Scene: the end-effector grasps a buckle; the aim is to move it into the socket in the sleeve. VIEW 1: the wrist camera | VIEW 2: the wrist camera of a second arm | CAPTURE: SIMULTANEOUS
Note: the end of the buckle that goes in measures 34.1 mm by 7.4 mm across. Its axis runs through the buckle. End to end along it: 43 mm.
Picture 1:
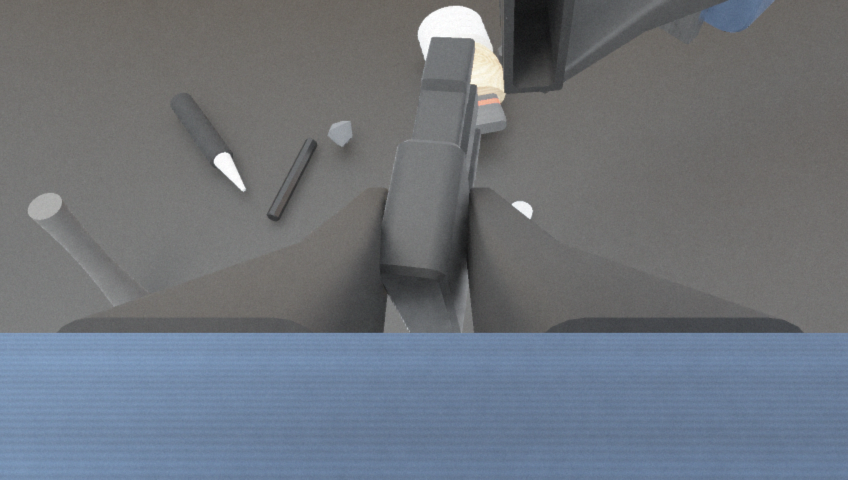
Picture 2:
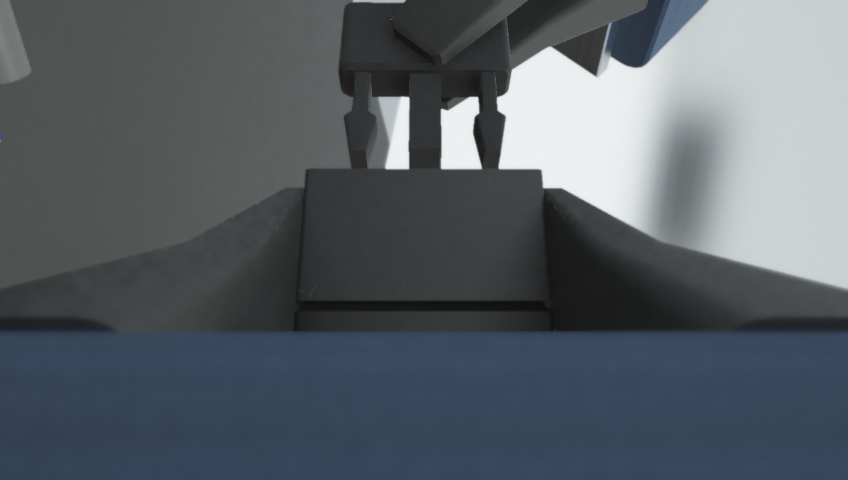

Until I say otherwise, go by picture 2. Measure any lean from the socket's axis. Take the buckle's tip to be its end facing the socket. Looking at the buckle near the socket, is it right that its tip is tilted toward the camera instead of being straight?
Yes

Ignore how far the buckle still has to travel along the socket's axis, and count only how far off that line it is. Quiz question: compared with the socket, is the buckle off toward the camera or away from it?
Away from it

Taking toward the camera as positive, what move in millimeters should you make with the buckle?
15.5 mm
